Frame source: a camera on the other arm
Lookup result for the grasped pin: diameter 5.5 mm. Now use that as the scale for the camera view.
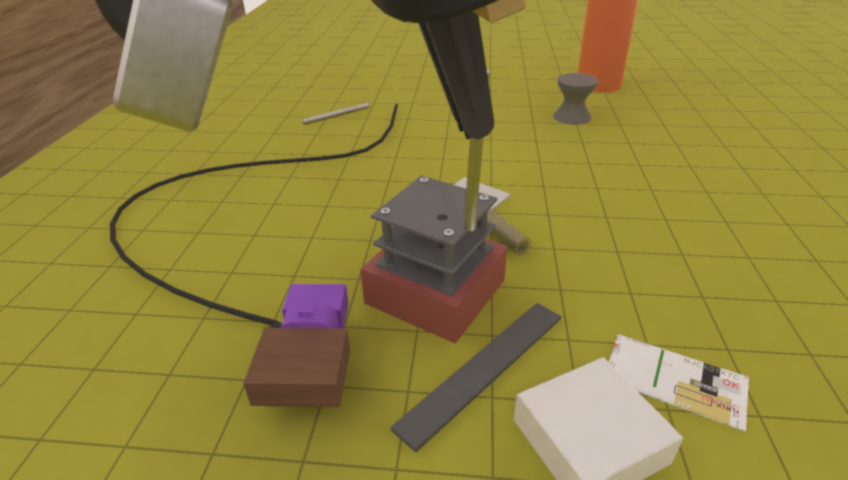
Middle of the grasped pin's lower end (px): (469, 229)
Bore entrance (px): (442, 217)
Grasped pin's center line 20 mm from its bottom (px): (472, 190)
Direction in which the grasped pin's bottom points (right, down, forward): [-0.02, 0.82, 0.58]
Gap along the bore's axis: 12 mm
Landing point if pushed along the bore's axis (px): (468, 250)
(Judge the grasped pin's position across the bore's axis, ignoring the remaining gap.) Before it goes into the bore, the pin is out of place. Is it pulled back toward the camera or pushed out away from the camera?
Pulled back
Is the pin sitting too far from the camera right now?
No
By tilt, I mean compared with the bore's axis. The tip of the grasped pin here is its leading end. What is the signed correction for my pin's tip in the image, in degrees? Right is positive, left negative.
2°
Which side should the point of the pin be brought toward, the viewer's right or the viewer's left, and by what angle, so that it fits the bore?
The viewer's right, 2°
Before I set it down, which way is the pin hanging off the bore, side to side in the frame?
Right
